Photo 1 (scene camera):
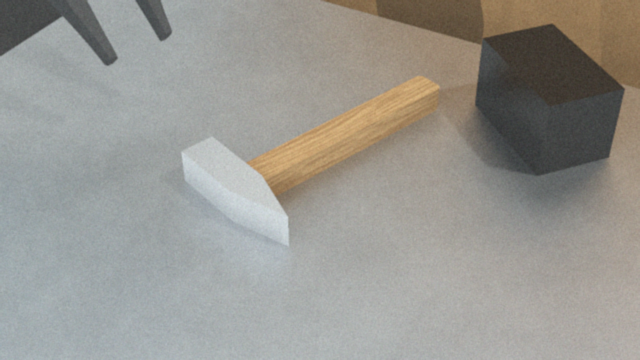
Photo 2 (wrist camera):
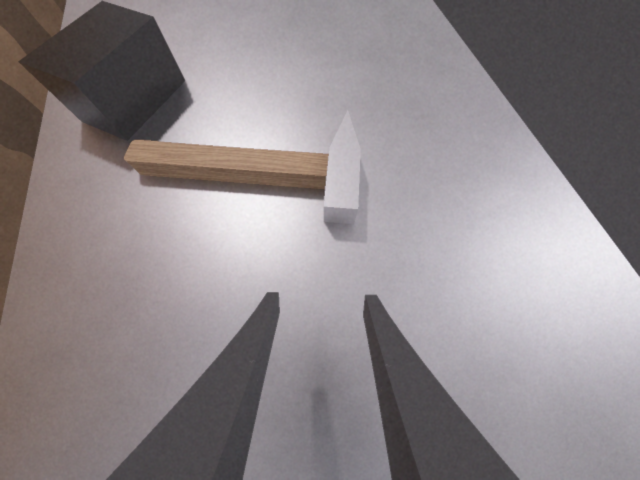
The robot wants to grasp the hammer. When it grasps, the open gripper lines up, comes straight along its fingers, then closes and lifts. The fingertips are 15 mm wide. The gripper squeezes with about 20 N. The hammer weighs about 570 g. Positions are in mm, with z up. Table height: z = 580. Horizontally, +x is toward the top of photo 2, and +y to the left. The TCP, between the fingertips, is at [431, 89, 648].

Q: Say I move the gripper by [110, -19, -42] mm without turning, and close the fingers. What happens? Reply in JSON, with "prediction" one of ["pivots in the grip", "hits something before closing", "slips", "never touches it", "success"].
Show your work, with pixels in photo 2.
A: Open fingertips: [315, 180] and [369, 181]
Their height above the table: 25 mm
Way in: clear.
The fingers overlap it by 11 mm from their tips.
Width at the pads: 28 mm
Once gripped, the pads press on it about 5° from head-on.
Weight: about 570 g
Center of mass: [330, 173]
The pads can hold that.
Answer: {"prediction": "success"}

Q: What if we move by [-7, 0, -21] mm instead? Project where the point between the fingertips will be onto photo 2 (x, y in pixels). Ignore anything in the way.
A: [322, 320]
